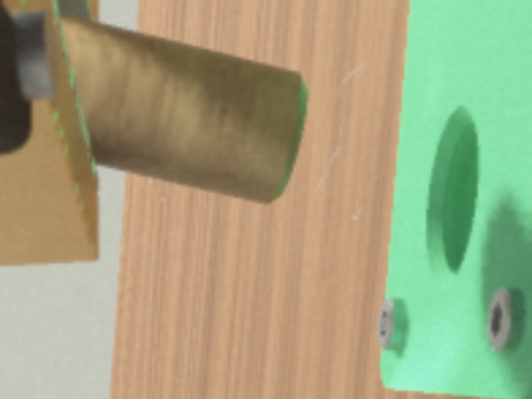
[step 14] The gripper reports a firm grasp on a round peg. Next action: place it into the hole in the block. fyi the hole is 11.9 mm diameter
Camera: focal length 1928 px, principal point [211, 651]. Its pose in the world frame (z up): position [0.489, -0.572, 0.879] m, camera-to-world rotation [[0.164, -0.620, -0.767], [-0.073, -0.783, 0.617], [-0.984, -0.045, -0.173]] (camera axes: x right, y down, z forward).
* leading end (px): [291, 141]
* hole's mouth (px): [451, 197]
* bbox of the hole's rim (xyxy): [429, 120, 474, 273]
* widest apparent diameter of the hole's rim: 154 px
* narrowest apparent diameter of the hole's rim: 41 px
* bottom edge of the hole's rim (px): [442, 273]
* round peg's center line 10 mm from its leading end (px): [167, 111]
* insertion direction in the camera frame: [0.98, 0.05, 0.17]
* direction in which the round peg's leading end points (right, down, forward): [0.97, 0.18, 0.18]
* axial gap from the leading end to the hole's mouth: 13.1 mm
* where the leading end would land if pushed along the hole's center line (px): [451, 156]

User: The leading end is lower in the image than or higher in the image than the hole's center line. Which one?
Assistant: higher

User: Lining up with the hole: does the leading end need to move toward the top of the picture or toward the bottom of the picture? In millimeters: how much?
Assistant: down, 3.2 mm

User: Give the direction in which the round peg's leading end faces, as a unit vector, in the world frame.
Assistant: [-0.09, -0.10, -0.99]

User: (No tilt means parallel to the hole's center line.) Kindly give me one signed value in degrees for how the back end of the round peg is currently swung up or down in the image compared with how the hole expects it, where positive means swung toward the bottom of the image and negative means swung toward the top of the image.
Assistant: -8°

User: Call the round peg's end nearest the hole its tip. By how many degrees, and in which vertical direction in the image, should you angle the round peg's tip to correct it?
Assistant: 8° up

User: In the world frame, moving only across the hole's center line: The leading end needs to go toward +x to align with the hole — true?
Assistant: no

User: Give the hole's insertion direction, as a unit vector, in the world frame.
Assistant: [0.00, 0.00, -1.00]

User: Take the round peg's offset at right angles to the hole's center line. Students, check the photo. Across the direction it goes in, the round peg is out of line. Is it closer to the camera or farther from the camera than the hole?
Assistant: Farther

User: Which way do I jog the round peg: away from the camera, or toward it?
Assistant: toward
